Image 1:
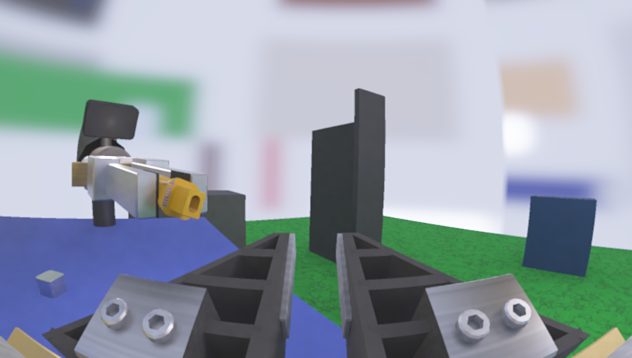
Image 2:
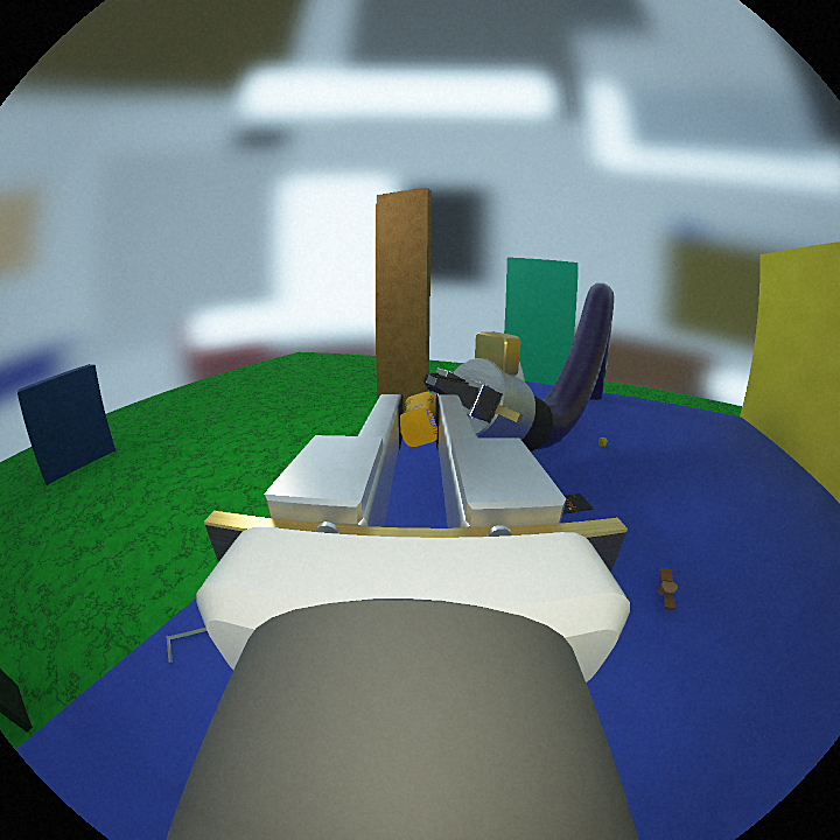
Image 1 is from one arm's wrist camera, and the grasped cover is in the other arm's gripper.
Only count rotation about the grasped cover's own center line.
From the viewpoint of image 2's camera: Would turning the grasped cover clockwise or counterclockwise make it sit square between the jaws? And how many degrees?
19° clockwise
